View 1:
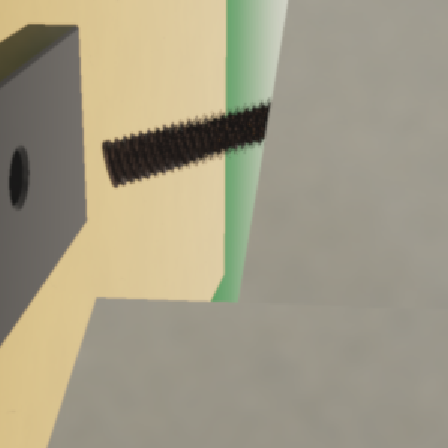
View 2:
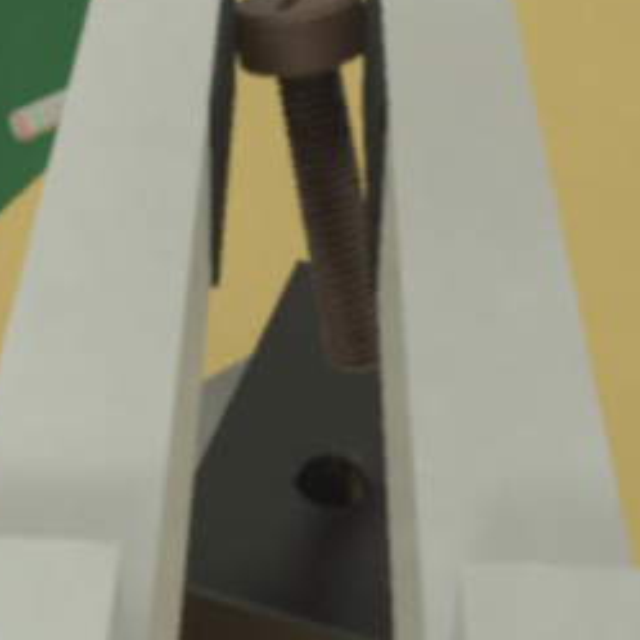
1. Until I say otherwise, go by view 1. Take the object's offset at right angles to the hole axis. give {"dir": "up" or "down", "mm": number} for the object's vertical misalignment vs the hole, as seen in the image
{"dir": "up", "mm": 1.7}

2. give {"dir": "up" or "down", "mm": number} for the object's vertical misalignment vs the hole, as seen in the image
{"dir": "up", "mm": 1.7}

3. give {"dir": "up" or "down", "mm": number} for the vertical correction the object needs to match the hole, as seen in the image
{"dir": "down", "mm": 1.7}

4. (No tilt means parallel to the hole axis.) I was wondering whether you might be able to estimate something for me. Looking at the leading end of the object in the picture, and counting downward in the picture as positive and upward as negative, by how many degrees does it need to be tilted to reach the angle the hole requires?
-17°

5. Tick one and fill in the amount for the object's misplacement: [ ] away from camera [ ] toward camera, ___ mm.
Away from camera, 6.5 mm

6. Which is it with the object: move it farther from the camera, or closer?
Move it closer to the camera, 6.5 mm.

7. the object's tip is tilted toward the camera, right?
yes

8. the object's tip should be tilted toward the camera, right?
no

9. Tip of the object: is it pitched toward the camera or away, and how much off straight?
Toward, 5°
